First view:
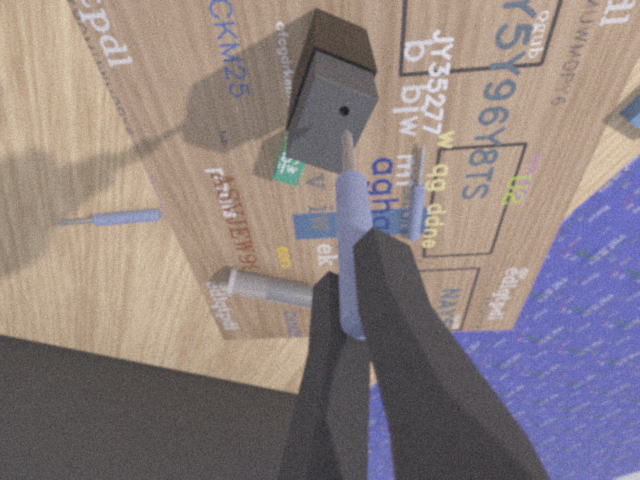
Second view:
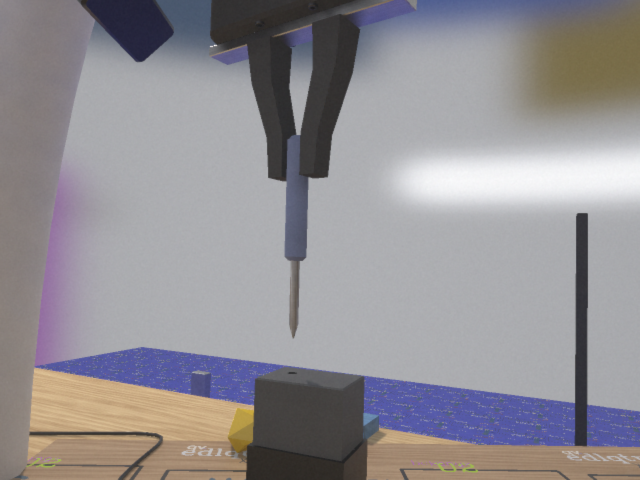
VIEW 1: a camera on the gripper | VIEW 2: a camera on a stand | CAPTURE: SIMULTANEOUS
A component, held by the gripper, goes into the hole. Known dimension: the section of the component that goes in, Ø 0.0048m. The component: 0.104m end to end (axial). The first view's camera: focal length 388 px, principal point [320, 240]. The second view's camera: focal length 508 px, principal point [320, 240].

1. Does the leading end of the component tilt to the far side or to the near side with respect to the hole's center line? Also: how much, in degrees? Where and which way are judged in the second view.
0 deg

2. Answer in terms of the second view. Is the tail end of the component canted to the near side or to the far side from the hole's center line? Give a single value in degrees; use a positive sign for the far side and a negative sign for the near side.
0

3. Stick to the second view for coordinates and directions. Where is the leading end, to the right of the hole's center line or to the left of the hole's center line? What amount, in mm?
0.1 mm left

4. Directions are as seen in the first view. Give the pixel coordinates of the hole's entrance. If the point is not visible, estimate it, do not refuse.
[344, 111]

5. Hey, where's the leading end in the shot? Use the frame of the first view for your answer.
[345, 128]

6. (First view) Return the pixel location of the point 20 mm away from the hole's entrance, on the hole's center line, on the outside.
[345, 131]

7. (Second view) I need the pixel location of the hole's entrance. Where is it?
[292, 373]

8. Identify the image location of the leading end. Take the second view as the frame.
[293, 338]

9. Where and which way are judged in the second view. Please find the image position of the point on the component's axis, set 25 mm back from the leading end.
[294, 289]

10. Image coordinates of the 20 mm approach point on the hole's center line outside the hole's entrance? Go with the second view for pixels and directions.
[293, 333]

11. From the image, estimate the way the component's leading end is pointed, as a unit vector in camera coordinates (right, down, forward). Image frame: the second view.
[-0.02, 1.00, -0.05]

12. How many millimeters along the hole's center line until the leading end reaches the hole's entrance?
17.5 mm

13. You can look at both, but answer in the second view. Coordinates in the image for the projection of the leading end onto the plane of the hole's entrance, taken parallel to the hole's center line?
[292, 373]

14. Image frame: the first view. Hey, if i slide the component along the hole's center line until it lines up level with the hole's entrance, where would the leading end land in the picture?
[344, 110]

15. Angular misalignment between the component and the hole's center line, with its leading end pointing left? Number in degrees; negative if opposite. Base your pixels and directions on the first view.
0
